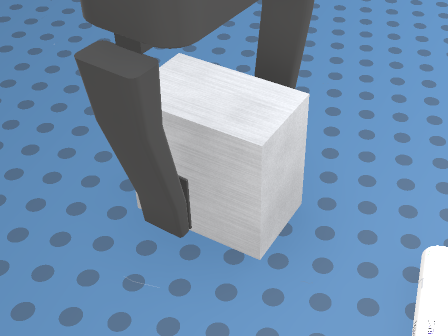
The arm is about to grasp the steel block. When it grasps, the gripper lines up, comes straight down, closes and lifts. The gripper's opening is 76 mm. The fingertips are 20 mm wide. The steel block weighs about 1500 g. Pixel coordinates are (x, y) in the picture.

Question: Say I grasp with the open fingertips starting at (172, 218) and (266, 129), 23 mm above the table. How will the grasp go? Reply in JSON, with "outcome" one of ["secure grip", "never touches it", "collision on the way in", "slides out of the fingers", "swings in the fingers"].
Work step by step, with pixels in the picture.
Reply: Way in: clear.
The fingers overlap it by 42 mm from their tips.
Width at the pads: 42 mm
Once gripped, the pads press on it head-on.
Weight: about 1500 g
Center of mass: (218, 154), 2 mm horizontally from the middle of where it's gripped
The pads can hold that.
Answer: {"outcome": "secure grip"}
